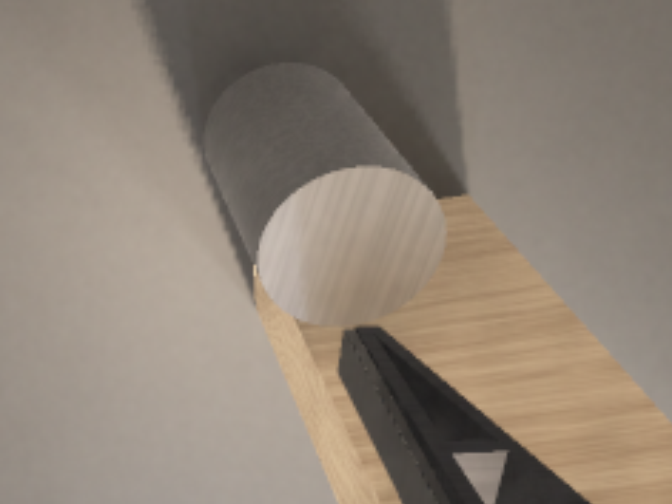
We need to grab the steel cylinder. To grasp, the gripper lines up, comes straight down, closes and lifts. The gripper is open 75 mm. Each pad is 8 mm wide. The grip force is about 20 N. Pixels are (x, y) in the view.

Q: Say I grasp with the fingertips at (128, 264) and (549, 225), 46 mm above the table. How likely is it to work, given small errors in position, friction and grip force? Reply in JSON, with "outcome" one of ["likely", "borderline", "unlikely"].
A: {"outcome": "borderline"}
